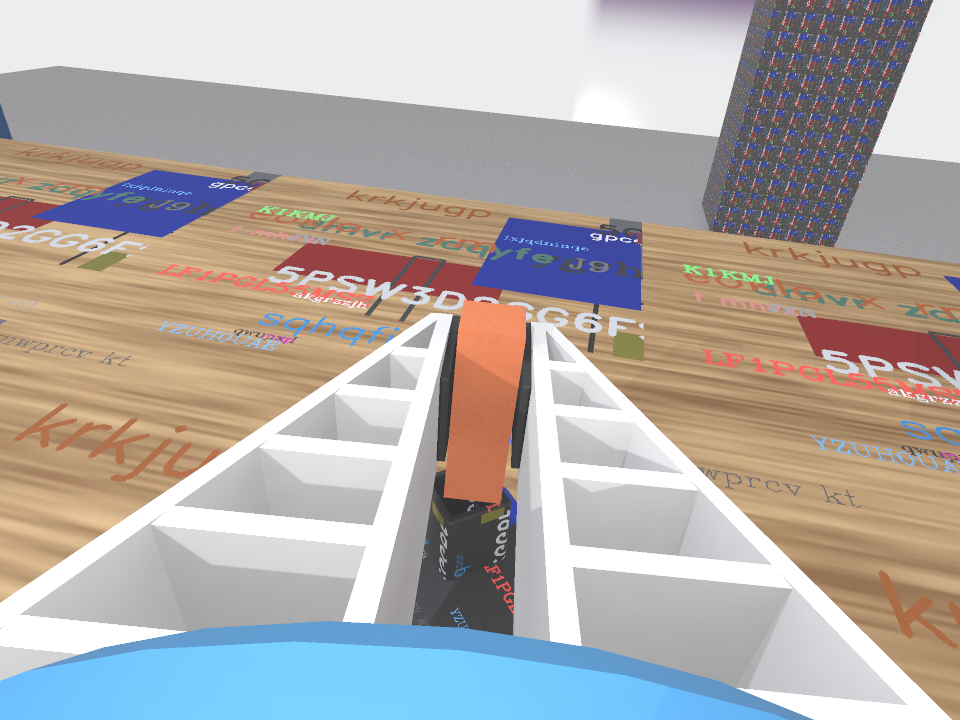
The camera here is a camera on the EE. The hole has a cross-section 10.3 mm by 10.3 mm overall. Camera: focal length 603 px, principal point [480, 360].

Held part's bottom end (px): [473, 480]
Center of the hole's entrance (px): [465, 488]
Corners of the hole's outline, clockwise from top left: [428, 478], [477, 463], [503, 499], [452, 516]
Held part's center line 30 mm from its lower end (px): [491, 339]
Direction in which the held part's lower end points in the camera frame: [-0.10, 0.85, 0.52]
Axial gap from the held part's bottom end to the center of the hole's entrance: 2 mm
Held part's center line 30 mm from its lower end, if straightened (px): [484, 340]
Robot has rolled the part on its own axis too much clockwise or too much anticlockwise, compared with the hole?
clockwise
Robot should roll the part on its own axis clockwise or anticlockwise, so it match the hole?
anticlockwise
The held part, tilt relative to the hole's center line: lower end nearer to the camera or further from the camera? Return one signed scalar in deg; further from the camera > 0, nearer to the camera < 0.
-1
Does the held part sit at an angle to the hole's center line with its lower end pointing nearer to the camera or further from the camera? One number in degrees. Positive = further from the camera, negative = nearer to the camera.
-1
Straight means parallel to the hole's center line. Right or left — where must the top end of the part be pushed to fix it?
It must be pushed to the left.
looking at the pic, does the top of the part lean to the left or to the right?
right
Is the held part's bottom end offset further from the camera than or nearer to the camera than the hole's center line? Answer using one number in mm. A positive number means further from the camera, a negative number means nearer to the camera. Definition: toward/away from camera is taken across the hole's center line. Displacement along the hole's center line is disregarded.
0
